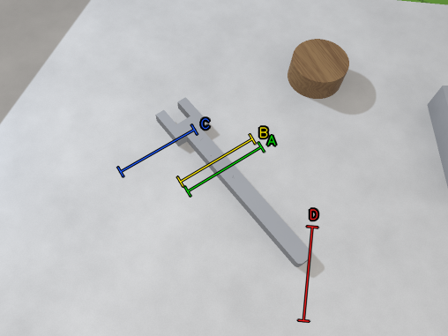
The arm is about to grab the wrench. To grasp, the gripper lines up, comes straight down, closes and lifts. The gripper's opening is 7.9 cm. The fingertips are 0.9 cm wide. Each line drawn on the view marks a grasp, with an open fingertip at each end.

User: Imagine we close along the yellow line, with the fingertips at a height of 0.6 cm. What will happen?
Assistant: It's held firmly, and lifts cleanly.
